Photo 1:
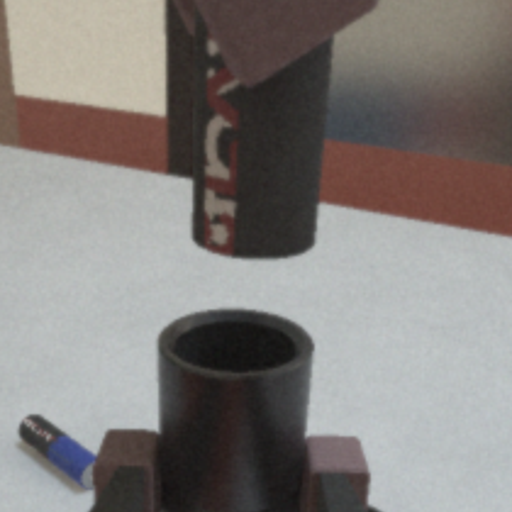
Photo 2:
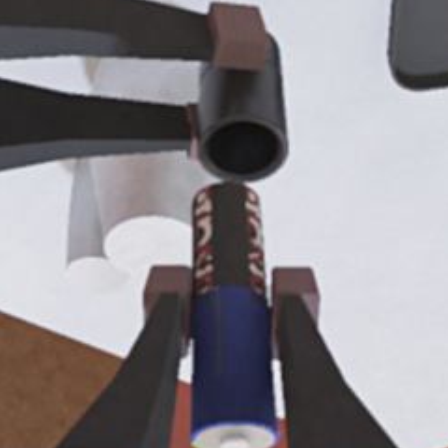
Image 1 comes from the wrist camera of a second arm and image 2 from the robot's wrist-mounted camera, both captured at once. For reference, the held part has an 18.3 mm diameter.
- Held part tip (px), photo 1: (253, 240)
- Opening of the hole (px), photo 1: (235, 339)
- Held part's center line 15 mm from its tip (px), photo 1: (258, 134)
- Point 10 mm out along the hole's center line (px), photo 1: (237, 282)
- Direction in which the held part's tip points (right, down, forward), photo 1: [-0.03, 0.84, 0.54]
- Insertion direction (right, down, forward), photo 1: [-0.02, 0.83, 0.56]
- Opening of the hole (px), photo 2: (243, 152)
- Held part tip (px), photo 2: (226, 204)
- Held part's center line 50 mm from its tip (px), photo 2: (232, 375)
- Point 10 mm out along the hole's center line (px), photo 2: (243, 178)
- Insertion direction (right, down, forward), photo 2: [0.01, -0.81, 0.58]
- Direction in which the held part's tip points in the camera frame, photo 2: [-0.01, -0.82, 0.57]
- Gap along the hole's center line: 18.3 mm
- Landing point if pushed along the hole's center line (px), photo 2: (225, 155)
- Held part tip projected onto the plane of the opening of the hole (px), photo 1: (248, 352)
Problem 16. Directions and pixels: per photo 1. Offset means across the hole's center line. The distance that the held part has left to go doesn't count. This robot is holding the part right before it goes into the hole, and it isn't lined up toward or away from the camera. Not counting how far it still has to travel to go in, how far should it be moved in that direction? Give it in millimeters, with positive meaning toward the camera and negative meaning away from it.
-4.4 mm
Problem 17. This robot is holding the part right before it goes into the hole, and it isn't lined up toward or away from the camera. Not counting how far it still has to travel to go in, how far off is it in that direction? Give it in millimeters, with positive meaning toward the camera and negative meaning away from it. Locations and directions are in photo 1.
+4.4 mm
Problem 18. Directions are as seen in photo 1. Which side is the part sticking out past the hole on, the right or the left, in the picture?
right
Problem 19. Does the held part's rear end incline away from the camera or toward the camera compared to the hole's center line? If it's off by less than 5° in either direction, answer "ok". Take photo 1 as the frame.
ok
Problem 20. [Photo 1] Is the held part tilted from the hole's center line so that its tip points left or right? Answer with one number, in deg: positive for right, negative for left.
-1
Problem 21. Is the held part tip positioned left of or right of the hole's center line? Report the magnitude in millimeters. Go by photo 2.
Left, 4.8 mm
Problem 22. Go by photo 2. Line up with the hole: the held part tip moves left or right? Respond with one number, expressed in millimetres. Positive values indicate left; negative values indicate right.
-4.8
